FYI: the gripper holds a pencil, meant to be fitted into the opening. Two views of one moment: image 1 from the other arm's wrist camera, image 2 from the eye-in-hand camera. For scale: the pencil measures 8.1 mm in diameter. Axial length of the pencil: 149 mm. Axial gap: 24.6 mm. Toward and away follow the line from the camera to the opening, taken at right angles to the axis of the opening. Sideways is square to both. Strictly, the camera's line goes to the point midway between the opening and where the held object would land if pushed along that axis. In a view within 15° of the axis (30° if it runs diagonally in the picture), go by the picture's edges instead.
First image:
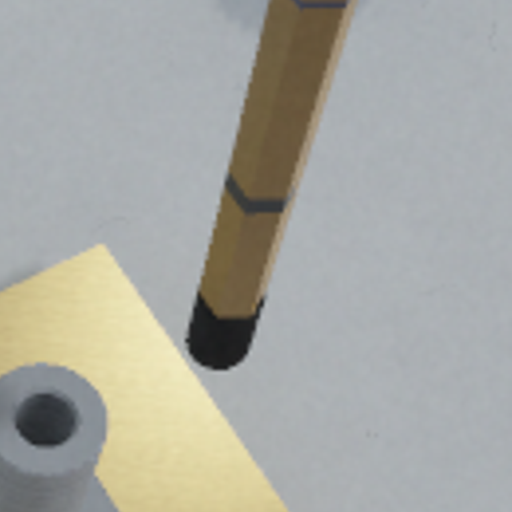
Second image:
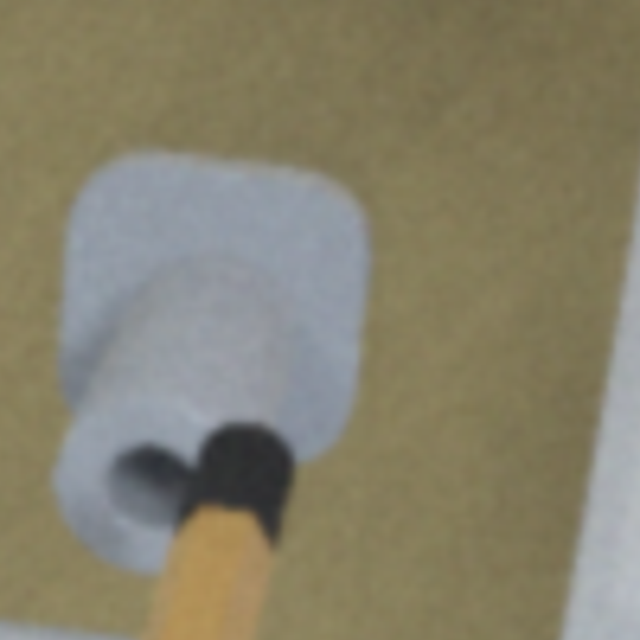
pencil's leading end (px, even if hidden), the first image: (217, 345)
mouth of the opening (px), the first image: (45, 418)
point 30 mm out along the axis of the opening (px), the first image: (75, 310)
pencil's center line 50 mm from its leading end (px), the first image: (276, 131)
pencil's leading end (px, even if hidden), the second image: (248, 457)
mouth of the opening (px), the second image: (150, 490)
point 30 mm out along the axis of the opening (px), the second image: (96, 632)
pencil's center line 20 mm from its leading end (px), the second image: (213, 581)
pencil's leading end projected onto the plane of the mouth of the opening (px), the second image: (282, 352)
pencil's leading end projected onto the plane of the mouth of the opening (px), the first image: (180, 430)

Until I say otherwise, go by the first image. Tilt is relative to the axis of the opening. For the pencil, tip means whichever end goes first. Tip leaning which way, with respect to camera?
Away from the camera.

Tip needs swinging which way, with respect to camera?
Toward the camera.

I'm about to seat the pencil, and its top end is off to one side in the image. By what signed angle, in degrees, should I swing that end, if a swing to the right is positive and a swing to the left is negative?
4°

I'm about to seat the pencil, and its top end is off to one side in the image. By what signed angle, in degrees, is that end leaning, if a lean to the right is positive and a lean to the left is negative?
-4°

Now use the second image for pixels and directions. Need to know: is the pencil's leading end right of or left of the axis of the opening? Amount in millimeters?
right, 6.9 mm
